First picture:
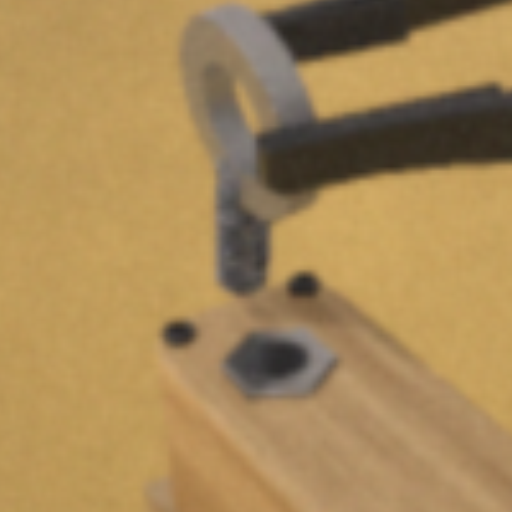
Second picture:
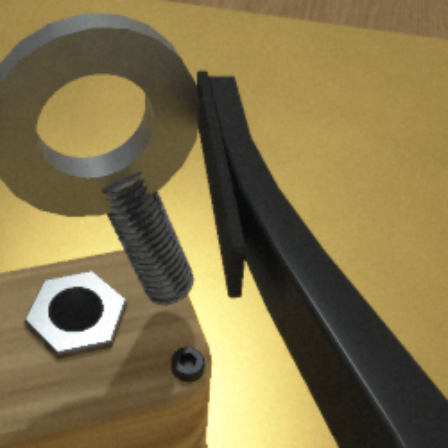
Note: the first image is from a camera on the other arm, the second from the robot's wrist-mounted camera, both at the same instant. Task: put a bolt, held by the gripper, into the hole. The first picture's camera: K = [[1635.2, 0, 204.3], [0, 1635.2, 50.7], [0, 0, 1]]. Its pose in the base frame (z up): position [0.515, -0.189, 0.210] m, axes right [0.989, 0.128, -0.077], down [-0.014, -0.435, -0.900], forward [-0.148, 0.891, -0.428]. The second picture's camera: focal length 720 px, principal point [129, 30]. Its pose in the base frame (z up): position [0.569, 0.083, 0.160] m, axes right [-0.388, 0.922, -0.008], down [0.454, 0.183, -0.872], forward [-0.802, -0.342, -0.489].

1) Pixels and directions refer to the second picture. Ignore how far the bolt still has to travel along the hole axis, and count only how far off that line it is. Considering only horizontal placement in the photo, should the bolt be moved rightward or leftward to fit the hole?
It should be moved leftward.
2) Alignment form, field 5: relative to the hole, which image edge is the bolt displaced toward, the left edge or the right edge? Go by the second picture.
Right edge
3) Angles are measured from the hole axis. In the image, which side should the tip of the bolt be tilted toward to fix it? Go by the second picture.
Left
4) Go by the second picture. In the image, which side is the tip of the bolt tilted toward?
Right
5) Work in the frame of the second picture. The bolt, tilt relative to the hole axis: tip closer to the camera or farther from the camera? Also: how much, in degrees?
1 deg closer
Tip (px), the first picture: [241, 275]
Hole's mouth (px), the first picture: [278, 358]
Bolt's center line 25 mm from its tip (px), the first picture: [245, 180]
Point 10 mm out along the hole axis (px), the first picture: [275, 309]
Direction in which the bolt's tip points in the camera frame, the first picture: [-0.01, 0.72, 0.69]
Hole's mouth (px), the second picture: [75, 308]
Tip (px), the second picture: [170, 284]
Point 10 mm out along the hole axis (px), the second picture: [73, 272]
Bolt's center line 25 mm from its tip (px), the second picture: [126, 189]
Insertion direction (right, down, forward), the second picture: [0.01, 0.87, 0.49]
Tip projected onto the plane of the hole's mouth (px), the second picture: [169, 305]
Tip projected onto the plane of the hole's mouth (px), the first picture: [243, 302]
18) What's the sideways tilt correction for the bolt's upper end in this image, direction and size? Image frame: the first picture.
Left, 5°
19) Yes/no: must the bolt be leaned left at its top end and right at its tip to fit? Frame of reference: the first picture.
yes
